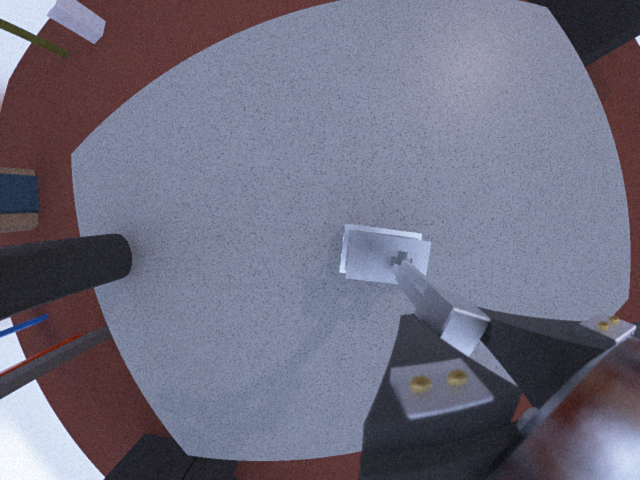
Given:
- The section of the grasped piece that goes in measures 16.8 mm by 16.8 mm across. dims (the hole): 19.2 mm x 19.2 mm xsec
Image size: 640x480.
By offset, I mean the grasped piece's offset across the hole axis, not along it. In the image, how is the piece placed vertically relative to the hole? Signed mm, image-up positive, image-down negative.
-3.7 mm
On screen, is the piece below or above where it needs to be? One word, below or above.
below
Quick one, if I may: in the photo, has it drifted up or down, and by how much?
Down, 3.7 mm
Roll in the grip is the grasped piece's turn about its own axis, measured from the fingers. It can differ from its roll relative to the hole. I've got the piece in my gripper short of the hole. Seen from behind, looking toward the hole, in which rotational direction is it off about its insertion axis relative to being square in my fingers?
Clockwise
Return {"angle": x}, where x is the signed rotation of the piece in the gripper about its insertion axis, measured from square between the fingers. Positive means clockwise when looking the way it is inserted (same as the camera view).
{"angle": 22.8}
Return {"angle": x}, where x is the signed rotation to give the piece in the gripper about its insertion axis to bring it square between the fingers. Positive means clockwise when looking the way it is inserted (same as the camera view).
{"angle": -22.8}
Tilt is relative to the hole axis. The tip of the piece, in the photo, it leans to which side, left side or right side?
left
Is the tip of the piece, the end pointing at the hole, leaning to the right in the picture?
No
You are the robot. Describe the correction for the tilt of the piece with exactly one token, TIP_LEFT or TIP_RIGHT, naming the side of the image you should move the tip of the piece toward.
TIP_RIGHT
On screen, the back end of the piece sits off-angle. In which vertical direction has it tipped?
Down
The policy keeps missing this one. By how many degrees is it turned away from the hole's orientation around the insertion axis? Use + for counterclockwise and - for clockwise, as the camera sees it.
-13.6°
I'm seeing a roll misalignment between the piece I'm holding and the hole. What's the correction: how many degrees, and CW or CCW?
13.6° CCW
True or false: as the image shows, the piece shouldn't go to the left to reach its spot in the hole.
True
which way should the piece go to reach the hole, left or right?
right
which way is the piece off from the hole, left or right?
left
